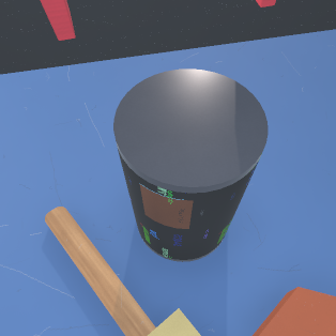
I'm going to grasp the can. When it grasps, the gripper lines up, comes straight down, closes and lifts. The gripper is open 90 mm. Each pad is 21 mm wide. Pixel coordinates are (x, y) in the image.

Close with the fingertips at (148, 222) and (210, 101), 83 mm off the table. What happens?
It's held firmly, and lifts cleanly.
